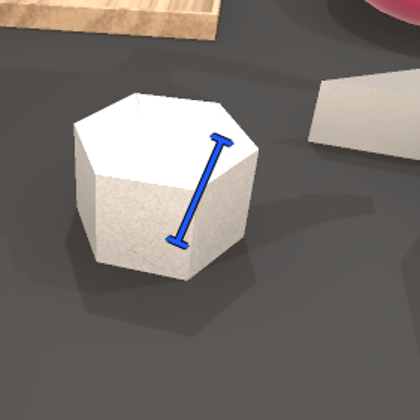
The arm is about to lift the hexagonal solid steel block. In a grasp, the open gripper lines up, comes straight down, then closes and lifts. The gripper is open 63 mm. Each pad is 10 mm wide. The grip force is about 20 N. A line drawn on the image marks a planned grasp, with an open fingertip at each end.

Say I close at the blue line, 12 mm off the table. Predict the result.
A finger hits the hexagonal solid steel block on the way in.
